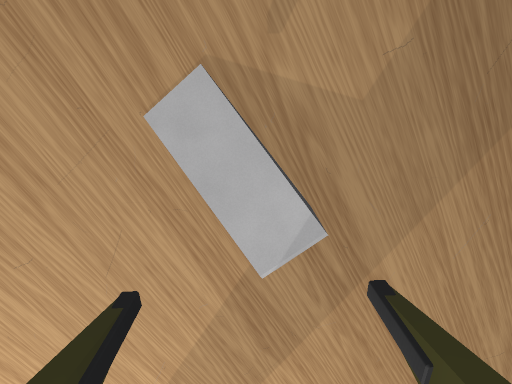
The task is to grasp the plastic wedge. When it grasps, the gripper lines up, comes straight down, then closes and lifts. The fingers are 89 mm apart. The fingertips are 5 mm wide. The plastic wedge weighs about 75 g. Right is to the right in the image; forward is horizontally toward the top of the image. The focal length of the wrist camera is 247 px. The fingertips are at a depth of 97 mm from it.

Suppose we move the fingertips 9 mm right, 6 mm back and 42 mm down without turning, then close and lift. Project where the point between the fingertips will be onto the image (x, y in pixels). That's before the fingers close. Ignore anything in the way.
[269, 247]

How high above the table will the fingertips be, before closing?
23 mm

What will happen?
It slips out as the fingers close.

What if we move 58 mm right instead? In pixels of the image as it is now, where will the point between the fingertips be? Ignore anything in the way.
[399, 289]

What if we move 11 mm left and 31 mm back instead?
[230, 350]

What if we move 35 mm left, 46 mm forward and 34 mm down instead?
[175, 158]

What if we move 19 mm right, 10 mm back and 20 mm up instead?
[312, 360]
